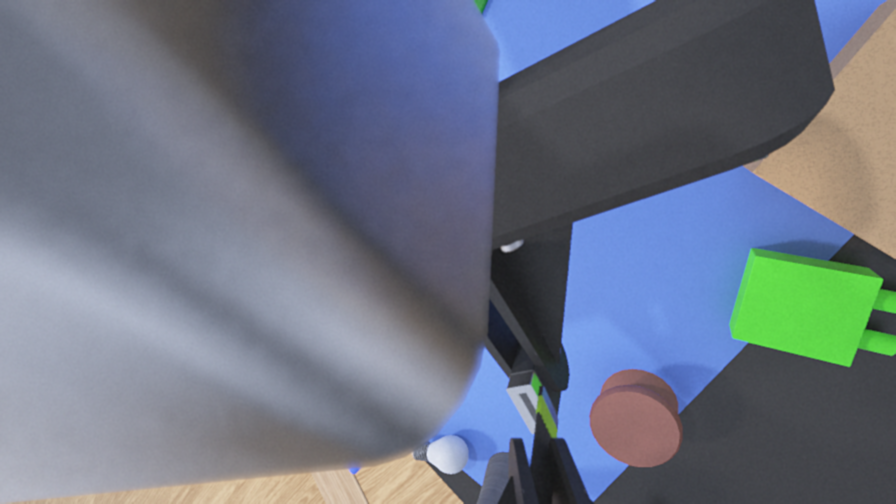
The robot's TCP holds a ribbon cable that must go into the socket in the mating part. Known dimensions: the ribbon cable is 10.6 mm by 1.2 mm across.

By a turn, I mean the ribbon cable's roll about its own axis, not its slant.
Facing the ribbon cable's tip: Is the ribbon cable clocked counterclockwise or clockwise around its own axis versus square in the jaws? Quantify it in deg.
clockwise, 24.4 degrees
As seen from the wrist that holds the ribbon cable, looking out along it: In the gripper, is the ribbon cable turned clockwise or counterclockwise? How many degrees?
counterclockwise, 24.4 degrees
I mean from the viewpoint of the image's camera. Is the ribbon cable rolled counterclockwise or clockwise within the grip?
counterclockwise
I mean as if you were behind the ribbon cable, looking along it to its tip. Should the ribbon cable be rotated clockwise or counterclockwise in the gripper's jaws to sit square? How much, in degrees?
clockwise, 24.4 degrees
